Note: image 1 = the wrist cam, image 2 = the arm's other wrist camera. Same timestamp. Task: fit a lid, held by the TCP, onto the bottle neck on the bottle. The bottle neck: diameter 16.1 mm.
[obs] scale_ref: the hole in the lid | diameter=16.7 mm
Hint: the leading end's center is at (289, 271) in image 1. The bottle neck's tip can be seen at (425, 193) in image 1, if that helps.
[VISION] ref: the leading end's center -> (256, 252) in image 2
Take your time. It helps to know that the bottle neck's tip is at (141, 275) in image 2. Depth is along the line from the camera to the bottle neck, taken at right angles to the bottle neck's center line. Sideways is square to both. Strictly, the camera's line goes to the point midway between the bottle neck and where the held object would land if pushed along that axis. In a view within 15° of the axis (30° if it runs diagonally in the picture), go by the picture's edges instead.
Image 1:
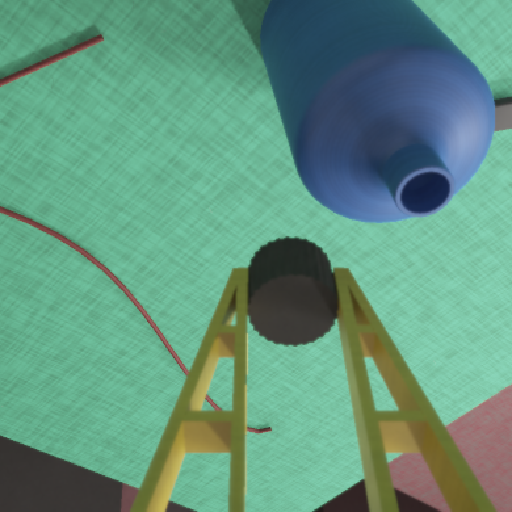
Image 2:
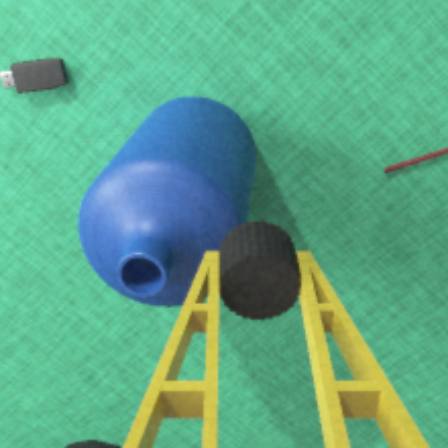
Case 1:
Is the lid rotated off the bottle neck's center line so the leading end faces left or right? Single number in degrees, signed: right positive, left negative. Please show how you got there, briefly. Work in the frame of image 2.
Leading end at (256, 252)
10 mm back along its center line: (258, 274)
If it were straight, that would be at (254, 271)
The difference has a component of 4.9 px right
At about 3.76 px/mm, that's 4.9 / 3.76 = 1.3 mm
Its tail end leans asin(1.3 / 10) = 7° that way, so its leading end points left
=> -7
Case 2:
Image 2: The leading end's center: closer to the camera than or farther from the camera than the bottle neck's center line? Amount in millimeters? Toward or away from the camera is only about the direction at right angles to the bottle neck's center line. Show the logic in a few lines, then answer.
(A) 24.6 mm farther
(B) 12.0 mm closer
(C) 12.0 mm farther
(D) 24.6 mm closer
Image 2: leading end at (256, 252), bottle neck at (141, 275)
Image 1: leading end at (289, 271), bottle neck at (425, 193)
Let g be the gap along the axis, d the offset away from image 2's camera, and s the offset to the right in image 2
s ≈ 30.9 mm
In image 2 it looks -18.6 mm out along the axis: 0.57 g + 0.81 d - 0.12 s = -18.6
In image 1 it looks 1.2 mm out along the axis: 0.65 g - 0.52 d - 0.56 s = 1.2
Solving: g = 8.8 mm, d = -24.6 mm
=> D
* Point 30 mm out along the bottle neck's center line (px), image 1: (470, 270)
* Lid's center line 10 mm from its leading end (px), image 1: (291, 296)
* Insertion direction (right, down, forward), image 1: [-0.11, -0.57, 0.82]
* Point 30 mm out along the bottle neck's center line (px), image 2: (114, 335)
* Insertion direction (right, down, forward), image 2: [0.11, -0.38, 0.92]
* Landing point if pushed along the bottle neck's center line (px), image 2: (258, 237)
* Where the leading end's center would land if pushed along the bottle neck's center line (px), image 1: (284, 248)
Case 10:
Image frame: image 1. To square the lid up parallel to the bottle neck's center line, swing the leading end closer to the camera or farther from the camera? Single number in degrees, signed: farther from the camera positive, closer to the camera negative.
-8
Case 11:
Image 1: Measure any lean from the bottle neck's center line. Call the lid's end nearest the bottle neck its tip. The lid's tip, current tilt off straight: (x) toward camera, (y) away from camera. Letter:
y
